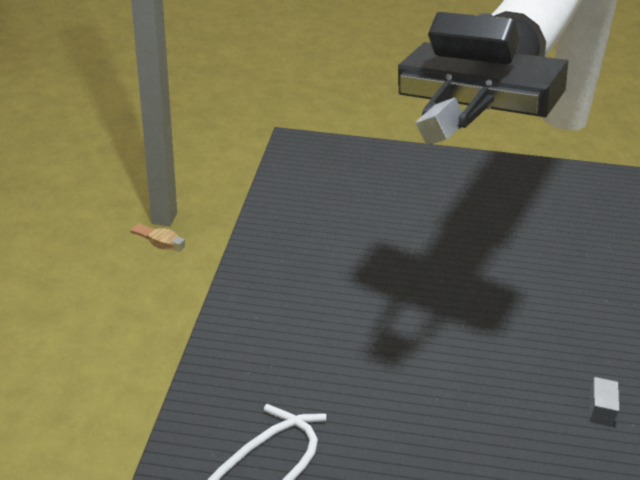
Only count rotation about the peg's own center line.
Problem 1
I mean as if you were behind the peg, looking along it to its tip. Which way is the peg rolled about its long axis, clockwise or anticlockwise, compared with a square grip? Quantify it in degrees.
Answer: clockwise, 29°

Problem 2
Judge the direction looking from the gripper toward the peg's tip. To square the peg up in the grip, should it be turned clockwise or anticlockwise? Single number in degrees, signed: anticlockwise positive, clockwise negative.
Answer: 29

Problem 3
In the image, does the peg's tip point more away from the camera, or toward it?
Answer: toward
